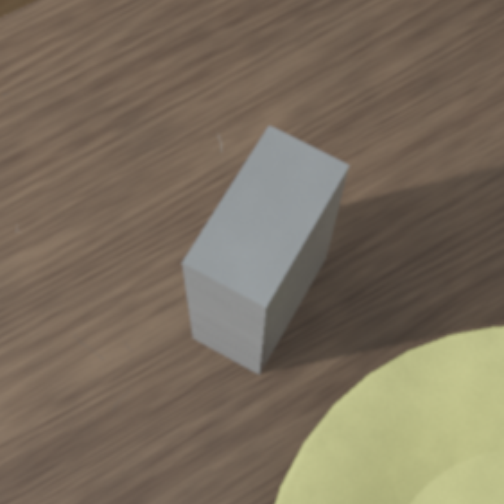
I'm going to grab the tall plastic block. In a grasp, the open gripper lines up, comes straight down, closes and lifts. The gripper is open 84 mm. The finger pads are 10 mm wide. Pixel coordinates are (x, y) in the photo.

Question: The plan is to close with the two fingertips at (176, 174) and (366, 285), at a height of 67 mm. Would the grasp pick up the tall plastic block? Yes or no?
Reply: Yes
